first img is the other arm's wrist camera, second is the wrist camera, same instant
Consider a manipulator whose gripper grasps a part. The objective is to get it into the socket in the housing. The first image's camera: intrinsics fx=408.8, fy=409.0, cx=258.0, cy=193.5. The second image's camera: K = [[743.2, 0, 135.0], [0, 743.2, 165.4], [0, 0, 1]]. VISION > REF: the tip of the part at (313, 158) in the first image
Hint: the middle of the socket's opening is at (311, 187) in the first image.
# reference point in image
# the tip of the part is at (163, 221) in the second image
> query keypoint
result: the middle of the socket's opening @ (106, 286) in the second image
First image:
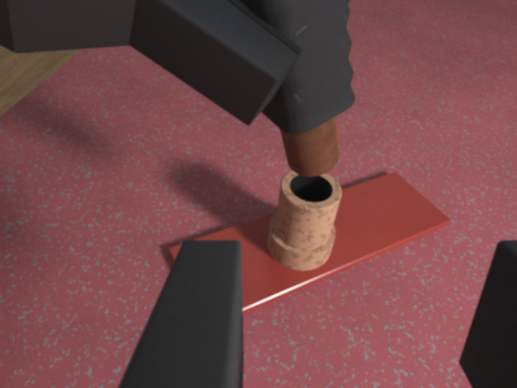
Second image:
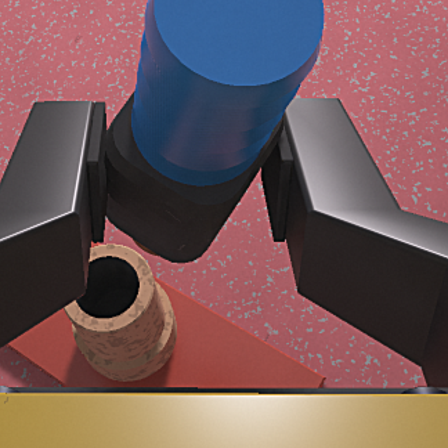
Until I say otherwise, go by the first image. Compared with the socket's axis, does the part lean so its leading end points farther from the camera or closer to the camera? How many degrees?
9 degrees farther
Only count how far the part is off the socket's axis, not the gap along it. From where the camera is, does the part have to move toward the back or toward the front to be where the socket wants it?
back
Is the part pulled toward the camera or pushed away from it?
pulled
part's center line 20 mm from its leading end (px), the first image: (303, 101)
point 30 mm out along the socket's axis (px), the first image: (326, 114)
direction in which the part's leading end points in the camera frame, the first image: [0.22, 0.66, 0.72]
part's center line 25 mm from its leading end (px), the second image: (176, 183)
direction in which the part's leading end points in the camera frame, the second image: [-0.06, 0.33, 0.94]
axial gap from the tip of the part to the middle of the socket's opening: 25 mm
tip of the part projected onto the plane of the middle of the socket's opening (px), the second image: (176, 271)
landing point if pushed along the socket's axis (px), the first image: (301, 218)
